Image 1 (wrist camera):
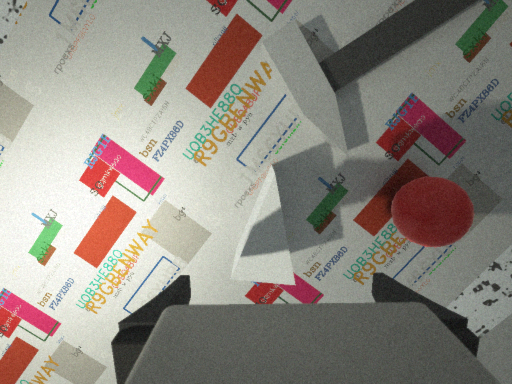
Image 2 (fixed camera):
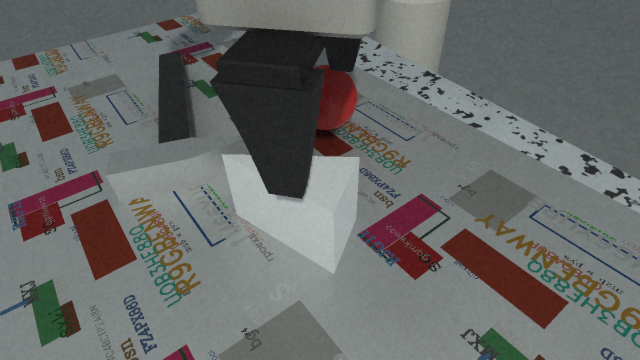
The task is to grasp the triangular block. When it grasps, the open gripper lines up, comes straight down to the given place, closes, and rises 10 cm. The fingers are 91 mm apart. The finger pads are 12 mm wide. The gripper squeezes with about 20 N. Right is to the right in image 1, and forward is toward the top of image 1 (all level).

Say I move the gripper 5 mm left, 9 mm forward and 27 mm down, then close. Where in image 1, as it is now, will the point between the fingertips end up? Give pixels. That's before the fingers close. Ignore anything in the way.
(268, 246)

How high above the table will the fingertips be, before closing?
45 mm

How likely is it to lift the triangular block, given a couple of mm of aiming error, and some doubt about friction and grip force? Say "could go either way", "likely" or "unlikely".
could go either way
